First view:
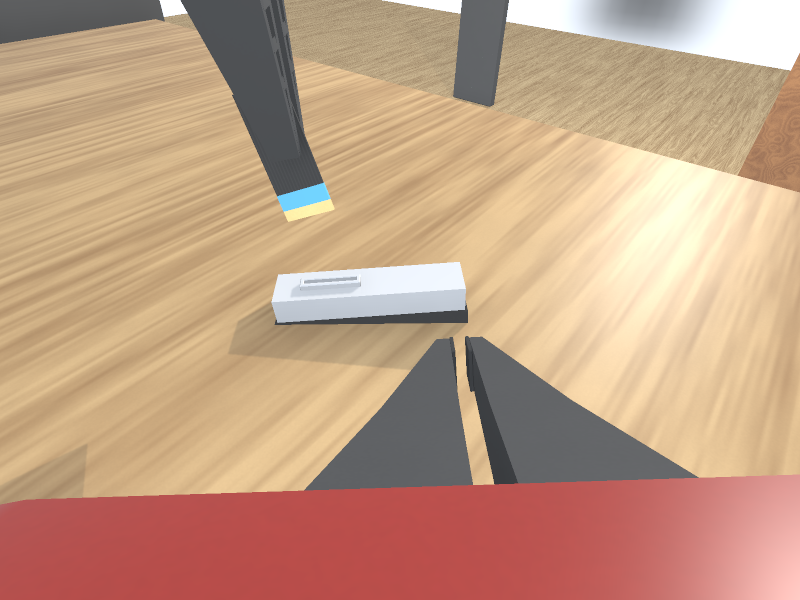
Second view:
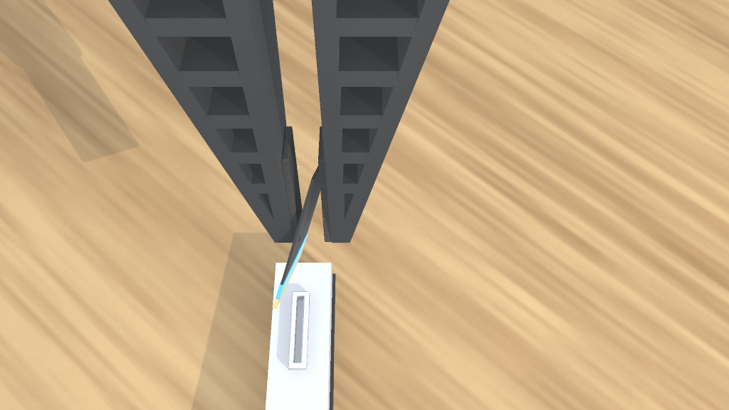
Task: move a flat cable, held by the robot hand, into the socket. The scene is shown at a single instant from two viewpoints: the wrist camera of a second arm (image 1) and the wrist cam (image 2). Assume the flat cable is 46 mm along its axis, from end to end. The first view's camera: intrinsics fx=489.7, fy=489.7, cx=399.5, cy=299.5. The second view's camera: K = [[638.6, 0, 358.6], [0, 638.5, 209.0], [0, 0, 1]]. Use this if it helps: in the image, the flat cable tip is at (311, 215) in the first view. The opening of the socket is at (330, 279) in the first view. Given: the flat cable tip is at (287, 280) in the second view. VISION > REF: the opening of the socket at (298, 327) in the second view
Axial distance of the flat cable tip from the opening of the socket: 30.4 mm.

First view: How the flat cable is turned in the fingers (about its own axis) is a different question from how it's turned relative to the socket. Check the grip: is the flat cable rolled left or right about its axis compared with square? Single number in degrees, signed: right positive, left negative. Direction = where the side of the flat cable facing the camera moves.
-15
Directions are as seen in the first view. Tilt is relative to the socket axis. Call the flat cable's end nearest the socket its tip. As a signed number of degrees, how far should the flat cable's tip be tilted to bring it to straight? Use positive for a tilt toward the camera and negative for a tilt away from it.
-18°
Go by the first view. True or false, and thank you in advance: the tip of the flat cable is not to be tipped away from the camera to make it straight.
False
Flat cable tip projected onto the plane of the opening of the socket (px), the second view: (297, 320)
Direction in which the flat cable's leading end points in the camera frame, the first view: [0.32, 0.86, 0.40]
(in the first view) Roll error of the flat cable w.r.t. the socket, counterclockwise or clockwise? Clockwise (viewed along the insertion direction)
Clockwise
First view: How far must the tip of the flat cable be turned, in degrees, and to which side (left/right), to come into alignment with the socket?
12 degrees, left
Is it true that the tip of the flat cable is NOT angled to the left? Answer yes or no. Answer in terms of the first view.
yes
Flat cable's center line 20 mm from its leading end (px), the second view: (302, 230)
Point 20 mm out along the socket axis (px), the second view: (292, 303)
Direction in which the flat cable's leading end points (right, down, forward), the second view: [-0.26, 0.69, 0.68]
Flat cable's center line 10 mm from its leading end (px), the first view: (299, 189)
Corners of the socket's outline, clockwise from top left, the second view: (296, 295), (303, 295), (300, 362), (293, 362)
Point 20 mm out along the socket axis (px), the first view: (322, 238)
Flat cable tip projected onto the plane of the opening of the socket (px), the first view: (324, 281)
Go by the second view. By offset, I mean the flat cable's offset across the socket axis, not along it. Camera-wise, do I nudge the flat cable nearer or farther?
nearer
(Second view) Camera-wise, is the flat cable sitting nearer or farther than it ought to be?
farther
